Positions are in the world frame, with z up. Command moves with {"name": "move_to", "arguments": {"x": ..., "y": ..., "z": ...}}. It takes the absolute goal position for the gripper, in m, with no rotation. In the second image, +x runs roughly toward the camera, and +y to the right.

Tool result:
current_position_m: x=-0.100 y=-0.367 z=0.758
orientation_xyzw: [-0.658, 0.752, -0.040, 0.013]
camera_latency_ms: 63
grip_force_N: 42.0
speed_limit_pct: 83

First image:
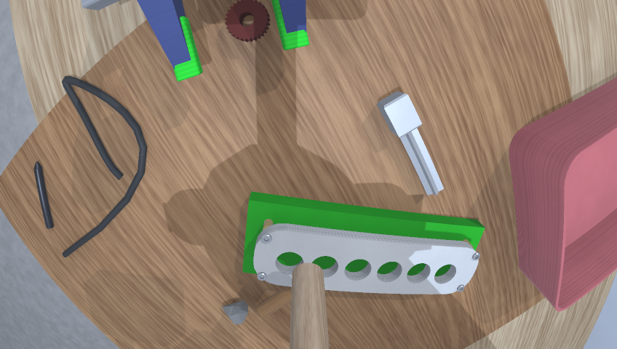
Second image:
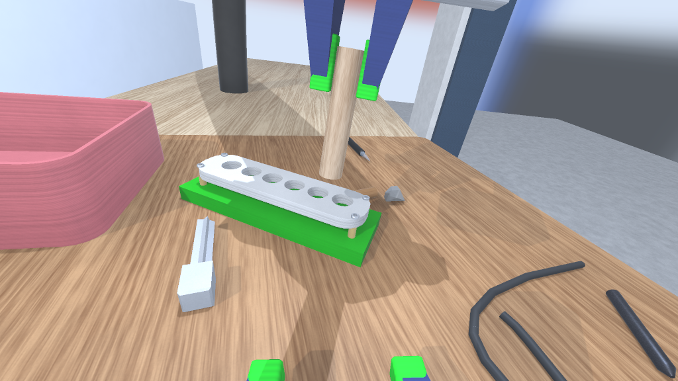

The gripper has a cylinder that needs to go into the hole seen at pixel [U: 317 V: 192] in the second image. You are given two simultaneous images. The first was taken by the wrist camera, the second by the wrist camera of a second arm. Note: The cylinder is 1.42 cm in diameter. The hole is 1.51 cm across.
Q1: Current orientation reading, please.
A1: [-0.658, 0.752, -0.040, 0.013]
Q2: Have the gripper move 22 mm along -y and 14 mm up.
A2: {"name": "move_to", "arguments": {"x": -0.100, "y": -0.389, "z": 0.772}}
